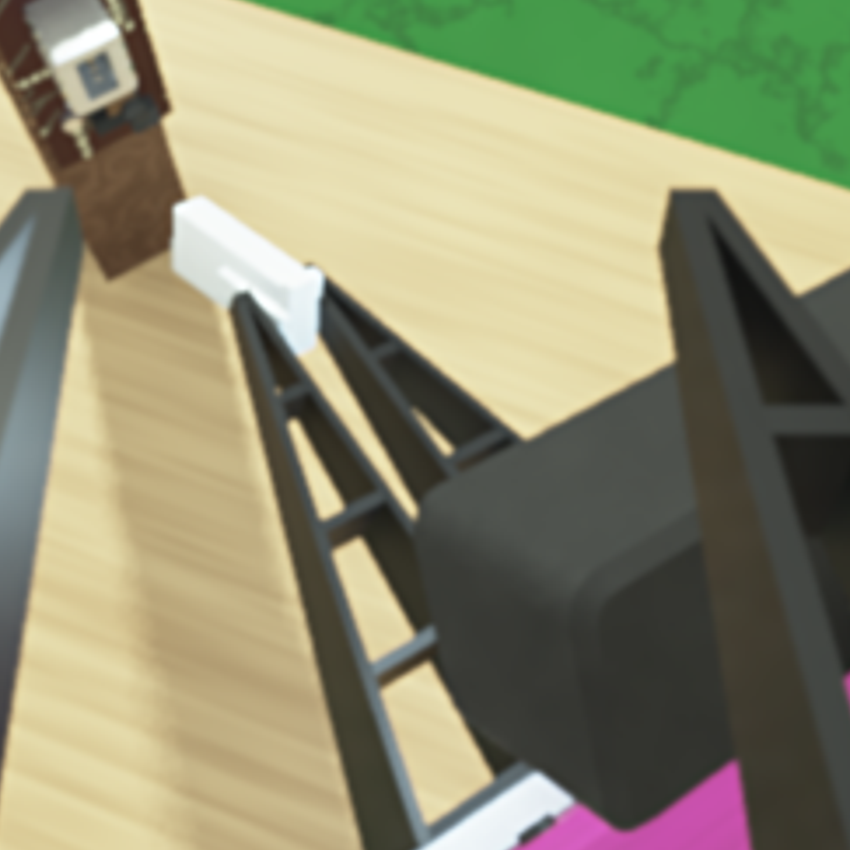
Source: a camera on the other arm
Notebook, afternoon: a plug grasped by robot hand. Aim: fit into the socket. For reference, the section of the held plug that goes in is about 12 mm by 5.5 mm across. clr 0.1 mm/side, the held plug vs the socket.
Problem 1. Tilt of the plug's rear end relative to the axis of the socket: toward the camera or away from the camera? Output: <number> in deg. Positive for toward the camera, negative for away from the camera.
17
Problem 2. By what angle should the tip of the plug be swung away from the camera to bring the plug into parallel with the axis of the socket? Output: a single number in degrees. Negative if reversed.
-17
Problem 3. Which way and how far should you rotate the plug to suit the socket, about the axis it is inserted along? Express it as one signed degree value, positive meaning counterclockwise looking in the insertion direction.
+26°
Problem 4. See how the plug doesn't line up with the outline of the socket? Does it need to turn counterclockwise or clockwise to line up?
counterclockwise
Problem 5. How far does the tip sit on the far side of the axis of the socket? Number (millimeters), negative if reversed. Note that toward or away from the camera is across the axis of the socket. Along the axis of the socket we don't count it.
6.2
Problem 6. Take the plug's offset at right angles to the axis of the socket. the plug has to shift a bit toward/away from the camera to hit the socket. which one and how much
toward, 6.2 mm
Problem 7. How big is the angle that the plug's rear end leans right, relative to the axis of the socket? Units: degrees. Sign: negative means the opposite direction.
18
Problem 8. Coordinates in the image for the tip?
[186, 233]
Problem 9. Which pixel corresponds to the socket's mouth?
[98, 76]
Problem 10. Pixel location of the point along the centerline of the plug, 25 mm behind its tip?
[290, 309]
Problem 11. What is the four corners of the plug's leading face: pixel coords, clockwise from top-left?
[174, 206], [201, 196], [198, 258], [171, 269]
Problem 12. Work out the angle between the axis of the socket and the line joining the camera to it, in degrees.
58 deg
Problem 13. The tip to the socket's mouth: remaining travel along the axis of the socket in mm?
29.5 mm
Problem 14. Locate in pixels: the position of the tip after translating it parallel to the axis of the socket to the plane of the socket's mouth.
[105, 95]
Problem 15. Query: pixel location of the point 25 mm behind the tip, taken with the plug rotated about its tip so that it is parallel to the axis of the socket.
[262, 360]
